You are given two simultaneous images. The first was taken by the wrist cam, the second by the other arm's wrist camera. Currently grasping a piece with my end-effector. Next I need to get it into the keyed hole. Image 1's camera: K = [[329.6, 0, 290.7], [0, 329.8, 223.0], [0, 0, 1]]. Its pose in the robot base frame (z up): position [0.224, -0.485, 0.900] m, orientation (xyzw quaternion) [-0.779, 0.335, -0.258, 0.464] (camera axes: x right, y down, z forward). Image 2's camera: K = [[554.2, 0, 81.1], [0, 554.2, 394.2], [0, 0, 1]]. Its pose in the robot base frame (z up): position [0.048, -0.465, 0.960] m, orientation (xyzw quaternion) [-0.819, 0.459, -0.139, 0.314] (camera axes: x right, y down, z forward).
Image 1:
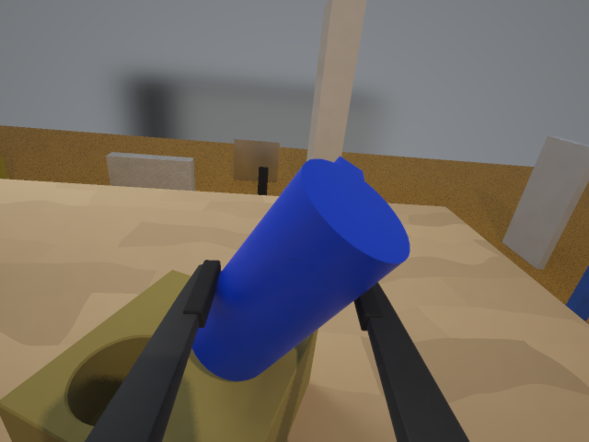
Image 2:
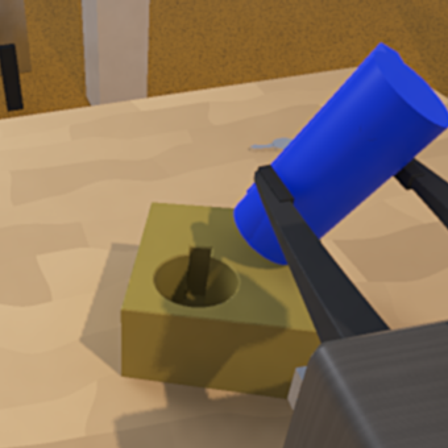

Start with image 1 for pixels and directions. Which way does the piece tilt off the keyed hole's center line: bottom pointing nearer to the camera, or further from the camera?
further
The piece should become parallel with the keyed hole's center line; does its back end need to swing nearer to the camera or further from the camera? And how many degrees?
further, 22 deg
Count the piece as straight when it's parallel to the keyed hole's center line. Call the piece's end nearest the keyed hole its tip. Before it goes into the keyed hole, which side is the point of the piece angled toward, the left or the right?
It's angled toward the left.
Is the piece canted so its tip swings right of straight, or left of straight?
Left
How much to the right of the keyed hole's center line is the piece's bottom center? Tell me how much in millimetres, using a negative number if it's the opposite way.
42.5
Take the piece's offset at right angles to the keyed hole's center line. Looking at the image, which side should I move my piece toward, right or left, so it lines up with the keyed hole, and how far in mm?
Left, 42.5 mm
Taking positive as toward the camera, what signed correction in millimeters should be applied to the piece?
+2.2 mm
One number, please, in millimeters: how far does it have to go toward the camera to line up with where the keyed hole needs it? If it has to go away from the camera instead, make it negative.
+2.2 mm
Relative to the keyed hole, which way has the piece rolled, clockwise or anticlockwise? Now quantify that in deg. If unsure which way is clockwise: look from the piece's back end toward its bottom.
anticlockwise, 21 deg
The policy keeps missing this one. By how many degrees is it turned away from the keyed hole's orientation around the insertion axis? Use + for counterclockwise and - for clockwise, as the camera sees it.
21°
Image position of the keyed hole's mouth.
[128, 374]
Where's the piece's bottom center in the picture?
[234, 332]
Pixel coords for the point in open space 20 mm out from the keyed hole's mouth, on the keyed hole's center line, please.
[121, 337]
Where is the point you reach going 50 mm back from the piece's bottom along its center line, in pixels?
[297, 267]
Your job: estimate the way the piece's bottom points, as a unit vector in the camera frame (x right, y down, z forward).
[-0.54, 0.64, 0.55]
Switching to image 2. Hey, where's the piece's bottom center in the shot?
[266, 232]
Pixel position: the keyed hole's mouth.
[196, 278]
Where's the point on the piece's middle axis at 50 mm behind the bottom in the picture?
[346, 153]
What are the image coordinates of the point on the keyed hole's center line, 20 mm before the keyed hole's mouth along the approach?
[200, 244]
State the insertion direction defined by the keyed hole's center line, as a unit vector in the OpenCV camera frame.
[0.06, 0.64, 0.76]
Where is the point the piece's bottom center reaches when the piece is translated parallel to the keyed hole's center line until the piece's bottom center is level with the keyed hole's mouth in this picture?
[262, 250]
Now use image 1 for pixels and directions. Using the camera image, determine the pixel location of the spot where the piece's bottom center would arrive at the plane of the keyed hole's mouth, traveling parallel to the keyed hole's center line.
[233, 350]
